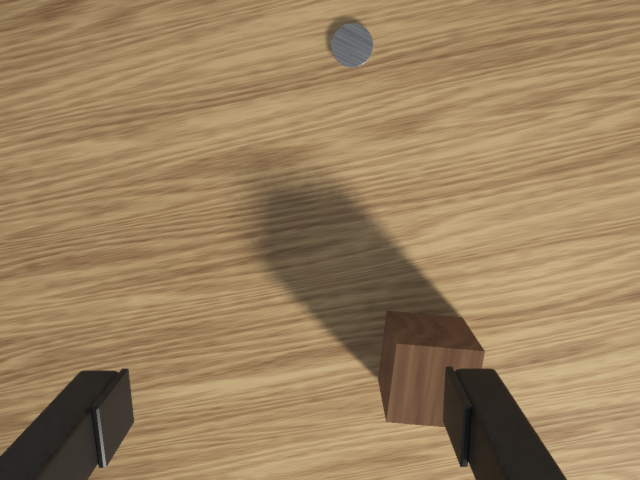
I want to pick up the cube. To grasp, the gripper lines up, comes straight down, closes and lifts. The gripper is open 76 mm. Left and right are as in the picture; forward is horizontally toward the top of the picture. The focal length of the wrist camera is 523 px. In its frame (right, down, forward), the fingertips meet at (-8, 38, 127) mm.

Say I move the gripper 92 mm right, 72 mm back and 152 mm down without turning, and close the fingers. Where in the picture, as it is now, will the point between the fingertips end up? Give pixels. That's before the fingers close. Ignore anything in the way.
(473, 367)

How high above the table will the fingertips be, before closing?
29 mm

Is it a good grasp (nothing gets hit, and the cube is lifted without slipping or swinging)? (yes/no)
no
